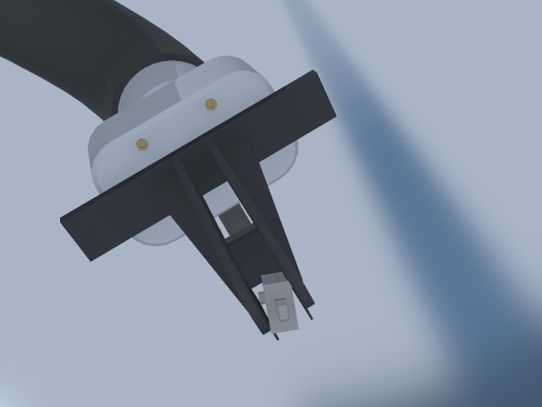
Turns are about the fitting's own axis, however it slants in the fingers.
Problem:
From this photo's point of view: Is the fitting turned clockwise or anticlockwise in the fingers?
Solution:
clockwise
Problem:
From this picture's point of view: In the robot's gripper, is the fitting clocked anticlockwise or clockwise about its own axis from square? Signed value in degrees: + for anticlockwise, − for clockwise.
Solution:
-21
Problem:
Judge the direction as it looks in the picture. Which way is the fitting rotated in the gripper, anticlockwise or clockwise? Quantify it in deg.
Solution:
clockwise, 21°
